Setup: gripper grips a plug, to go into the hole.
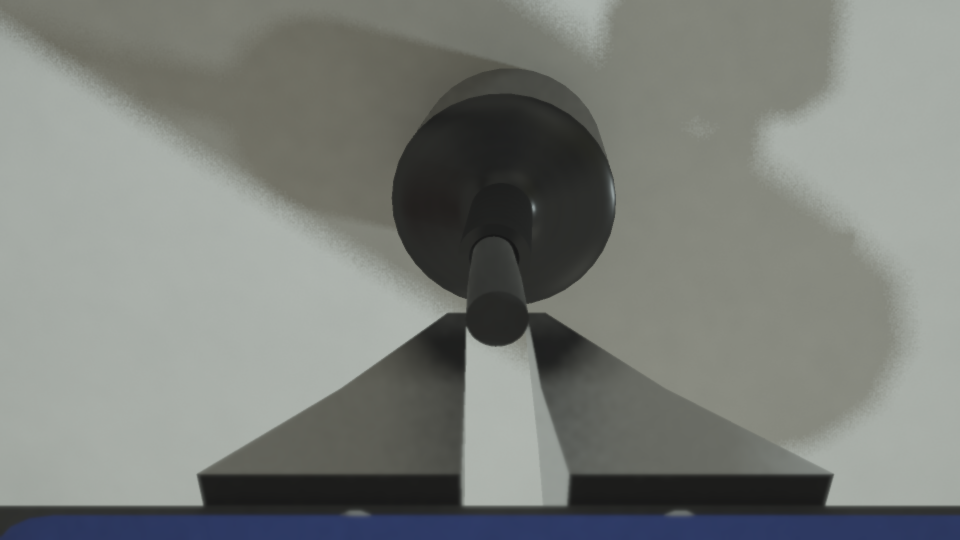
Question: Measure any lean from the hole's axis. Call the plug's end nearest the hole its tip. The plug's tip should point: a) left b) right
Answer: b

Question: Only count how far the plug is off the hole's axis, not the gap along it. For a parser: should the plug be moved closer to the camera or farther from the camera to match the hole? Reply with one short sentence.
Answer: It should be moved farther from the camera.

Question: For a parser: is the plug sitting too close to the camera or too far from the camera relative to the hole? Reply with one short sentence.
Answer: It is too close to the camera.

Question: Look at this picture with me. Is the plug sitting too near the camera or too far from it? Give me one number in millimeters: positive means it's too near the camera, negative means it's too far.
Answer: +3.2 mm
